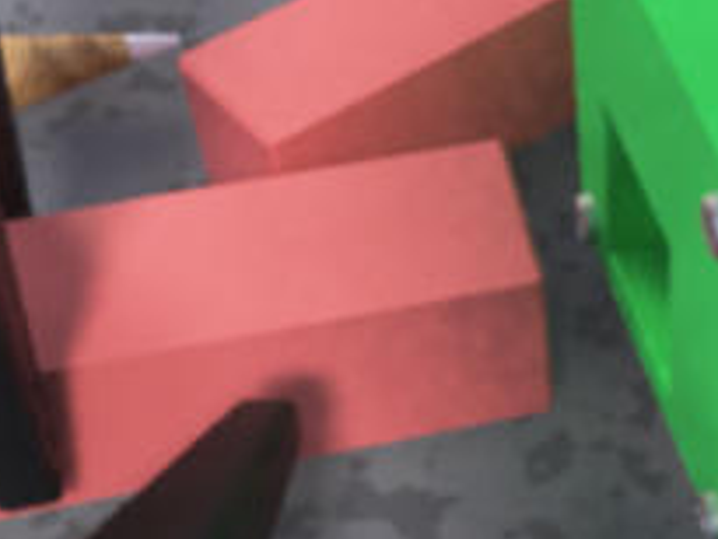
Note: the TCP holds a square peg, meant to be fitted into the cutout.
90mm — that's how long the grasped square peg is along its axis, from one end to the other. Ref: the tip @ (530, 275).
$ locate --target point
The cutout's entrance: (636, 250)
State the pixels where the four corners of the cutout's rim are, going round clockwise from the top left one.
(604, 104), (668, 246), (668, 393), (609, 254)

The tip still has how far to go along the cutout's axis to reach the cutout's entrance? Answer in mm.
12.4 mm

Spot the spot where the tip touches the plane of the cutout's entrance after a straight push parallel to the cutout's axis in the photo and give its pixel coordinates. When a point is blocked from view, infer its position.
(636, 251)

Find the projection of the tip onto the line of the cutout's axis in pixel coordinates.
(530, 274)

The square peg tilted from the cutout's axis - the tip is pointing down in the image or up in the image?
down

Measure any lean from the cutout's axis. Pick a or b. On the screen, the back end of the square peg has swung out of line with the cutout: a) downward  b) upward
b

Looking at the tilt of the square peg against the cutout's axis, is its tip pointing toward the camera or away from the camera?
toward
